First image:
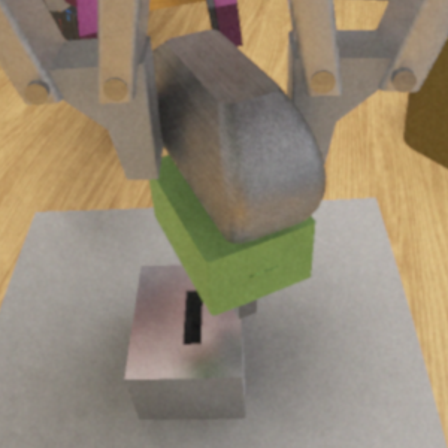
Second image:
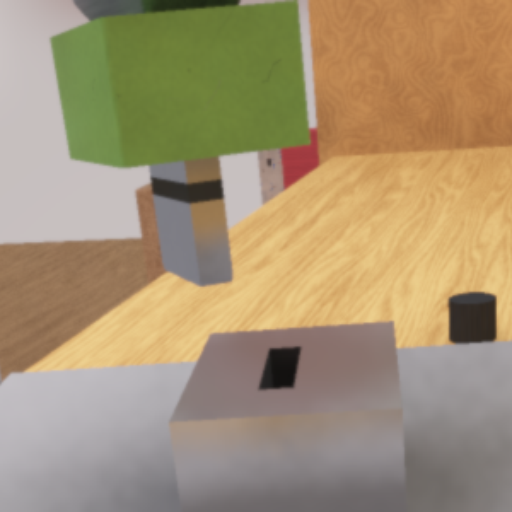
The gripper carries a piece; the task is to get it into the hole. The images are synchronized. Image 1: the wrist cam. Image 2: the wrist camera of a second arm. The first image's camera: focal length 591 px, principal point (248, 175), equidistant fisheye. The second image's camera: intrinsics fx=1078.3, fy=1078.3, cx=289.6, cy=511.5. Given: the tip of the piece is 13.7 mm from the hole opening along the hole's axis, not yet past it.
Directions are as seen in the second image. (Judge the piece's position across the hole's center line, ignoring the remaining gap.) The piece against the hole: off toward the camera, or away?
away
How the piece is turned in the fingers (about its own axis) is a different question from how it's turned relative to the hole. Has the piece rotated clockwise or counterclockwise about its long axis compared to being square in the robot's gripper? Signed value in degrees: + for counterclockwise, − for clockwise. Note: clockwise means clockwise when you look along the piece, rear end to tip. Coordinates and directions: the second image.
25
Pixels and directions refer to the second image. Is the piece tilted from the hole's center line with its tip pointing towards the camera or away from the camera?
towards
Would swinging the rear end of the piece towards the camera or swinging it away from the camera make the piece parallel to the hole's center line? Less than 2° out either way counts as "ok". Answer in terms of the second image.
towards
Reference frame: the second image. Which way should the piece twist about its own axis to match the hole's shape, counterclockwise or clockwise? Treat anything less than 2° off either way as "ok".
clockwise
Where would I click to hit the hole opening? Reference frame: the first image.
(193, 316)
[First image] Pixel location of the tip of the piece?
(231, 290)
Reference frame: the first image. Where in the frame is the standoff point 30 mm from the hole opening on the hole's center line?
(181, 237)
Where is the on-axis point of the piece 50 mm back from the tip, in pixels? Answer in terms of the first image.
(221, 131)
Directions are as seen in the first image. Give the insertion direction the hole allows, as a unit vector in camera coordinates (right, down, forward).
[0.04, 0.81, 0.59]
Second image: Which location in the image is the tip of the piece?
(197, 275)
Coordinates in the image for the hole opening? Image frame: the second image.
(280, 367)
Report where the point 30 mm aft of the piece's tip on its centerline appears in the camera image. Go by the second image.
(168, 54)
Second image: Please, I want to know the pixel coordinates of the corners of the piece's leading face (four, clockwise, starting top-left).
(165, 270), (193, 265), (232, 281), (200, 287)
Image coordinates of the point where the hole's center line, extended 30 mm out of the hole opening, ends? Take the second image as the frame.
(261, 156)
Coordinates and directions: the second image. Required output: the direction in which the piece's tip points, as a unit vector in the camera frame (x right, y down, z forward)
[0.10, 0.92, 0.38]
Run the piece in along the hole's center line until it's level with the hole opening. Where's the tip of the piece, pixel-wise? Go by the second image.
(208, 365)
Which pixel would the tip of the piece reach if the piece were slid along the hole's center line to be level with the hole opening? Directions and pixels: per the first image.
(233, 324)
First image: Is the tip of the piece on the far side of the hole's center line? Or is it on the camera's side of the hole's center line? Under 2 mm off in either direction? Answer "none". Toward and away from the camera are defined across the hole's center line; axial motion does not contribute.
camera's side
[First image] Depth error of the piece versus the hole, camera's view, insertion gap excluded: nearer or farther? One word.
nearer
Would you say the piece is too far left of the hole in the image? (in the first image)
No
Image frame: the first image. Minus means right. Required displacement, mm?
11.0 mm
